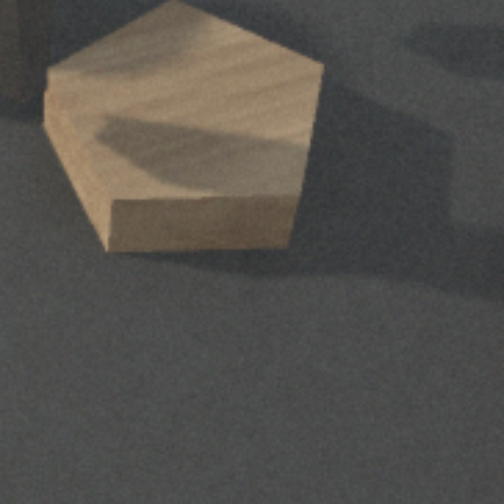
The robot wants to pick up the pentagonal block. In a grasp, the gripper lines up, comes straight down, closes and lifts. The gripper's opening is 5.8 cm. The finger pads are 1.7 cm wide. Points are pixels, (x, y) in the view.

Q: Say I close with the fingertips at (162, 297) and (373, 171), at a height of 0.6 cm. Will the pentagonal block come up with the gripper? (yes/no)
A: no
